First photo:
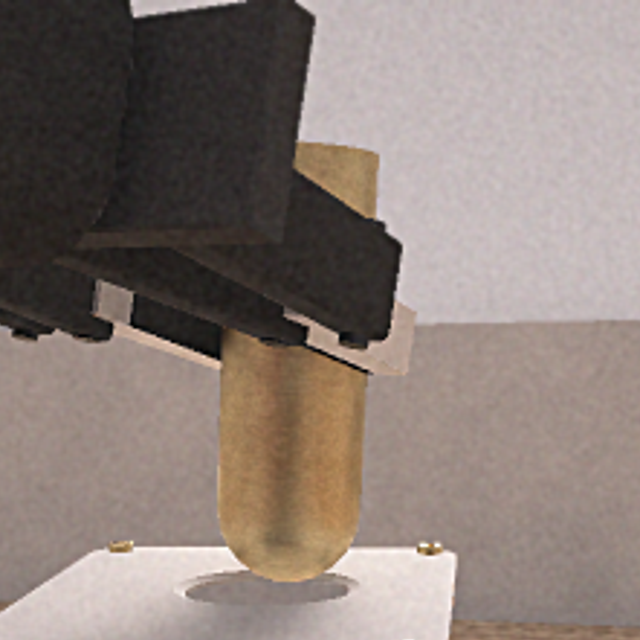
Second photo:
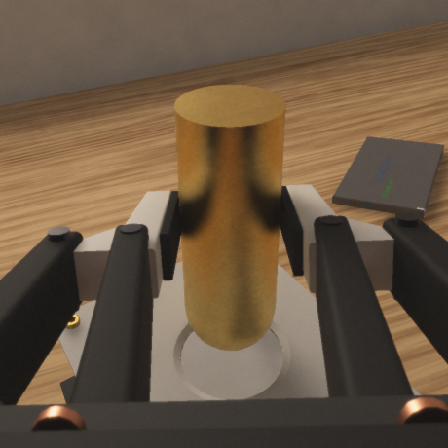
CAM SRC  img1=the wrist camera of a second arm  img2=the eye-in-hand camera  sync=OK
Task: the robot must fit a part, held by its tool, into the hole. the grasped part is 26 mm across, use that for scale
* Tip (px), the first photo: (285, 579)
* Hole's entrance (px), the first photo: (267, 586)
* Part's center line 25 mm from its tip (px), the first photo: (291, 441)
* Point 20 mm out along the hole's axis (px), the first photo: (264, 474)
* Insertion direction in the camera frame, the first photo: [0.00, 0.96, 0.26]
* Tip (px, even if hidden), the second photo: (229, 335)
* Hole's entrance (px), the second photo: (231, 351)
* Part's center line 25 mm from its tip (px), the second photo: (229, 269)
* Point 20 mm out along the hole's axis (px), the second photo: (228, 301)
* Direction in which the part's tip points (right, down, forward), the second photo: [0.03, 0.89, 0.46]
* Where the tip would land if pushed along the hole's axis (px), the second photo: (229, 335)
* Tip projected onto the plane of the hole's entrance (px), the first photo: (285, 581)
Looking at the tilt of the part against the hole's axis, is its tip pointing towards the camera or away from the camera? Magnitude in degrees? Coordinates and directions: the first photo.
1 degree towards
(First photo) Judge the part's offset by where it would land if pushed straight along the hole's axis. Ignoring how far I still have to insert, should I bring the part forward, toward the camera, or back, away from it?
I should bring it forward.
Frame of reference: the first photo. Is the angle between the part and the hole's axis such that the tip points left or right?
Left
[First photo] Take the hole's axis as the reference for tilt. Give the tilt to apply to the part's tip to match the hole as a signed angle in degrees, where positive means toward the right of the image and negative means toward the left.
+4°
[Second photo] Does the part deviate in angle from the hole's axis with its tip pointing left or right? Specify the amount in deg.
2 degrees left
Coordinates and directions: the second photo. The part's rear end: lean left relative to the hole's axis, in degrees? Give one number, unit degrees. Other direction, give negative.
-2
